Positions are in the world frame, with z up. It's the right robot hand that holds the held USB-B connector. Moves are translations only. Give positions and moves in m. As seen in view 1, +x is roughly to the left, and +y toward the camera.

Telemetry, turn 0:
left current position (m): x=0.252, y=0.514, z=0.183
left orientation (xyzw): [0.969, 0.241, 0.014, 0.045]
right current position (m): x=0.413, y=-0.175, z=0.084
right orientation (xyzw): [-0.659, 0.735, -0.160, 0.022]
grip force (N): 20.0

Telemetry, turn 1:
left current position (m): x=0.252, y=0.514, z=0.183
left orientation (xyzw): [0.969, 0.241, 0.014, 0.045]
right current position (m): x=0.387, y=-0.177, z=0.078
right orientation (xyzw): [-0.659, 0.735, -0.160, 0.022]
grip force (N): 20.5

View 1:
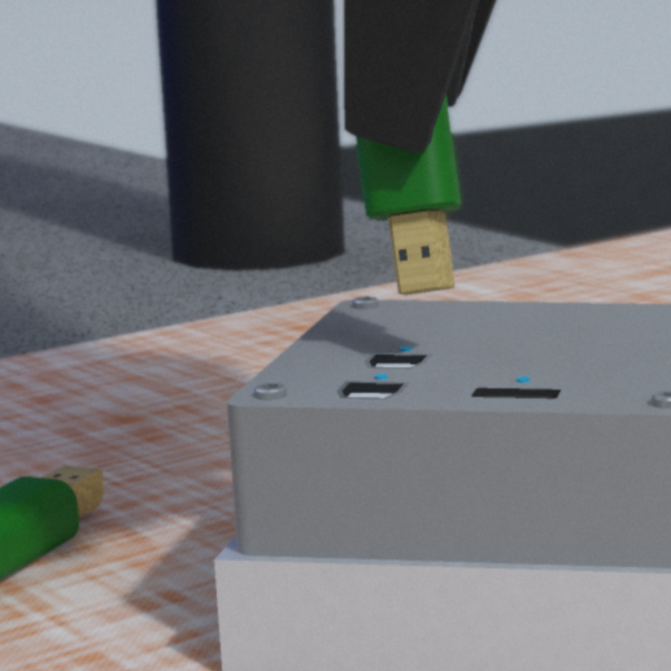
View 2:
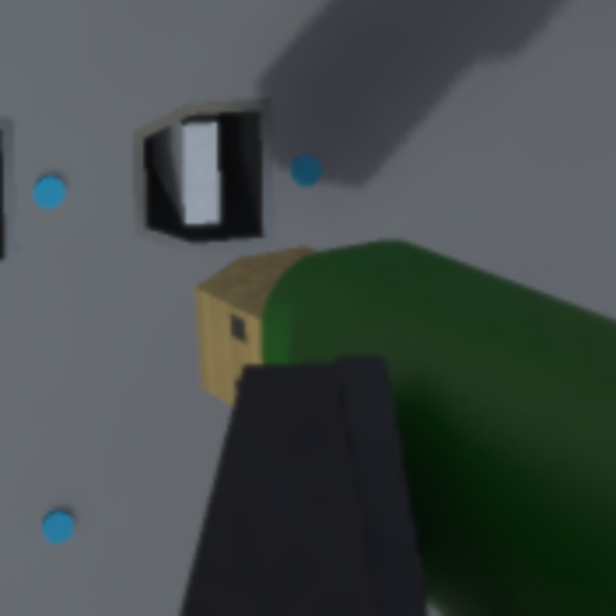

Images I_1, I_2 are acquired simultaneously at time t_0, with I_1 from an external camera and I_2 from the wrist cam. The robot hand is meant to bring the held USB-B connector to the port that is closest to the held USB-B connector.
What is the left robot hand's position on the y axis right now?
0.514 m
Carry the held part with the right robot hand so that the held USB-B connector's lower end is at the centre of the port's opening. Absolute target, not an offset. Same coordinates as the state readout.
x=0.392, y=-0.177, z=0.067
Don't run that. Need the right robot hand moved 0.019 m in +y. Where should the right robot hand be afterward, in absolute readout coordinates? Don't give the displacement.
x=0.387, y=-0.158, z=0.078
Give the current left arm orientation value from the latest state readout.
[0.969, 0.241, 0.014, 0.045]
